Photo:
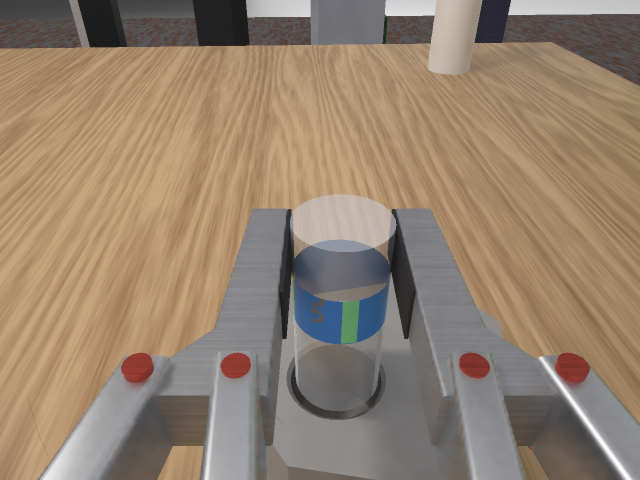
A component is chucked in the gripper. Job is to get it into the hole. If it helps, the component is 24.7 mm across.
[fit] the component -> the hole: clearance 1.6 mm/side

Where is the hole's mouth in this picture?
[336, 376]
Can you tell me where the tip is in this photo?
[336, 377]
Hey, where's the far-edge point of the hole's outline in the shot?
[337, 341]
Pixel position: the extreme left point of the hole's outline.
[291, 373]
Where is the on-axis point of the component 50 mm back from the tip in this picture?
[342, 243]
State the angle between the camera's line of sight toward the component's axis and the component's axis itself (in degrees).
38 deg
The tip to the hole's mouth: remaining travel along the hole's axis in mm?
1.2 mm
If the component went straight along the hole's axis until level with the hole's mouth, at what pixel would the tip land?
[336, 380]
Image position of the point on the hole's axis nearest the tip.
[336, 373]
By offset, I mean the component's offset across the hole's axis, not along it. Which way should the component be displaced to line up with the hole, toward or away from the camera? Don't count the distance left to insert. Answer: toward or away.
away
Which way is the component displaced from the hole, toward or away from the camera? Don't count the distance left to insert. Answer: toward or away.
toward
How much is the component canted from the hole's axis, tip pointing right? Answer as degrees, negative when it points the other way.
0
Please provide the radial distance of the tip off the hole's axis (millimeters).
1.5 mm
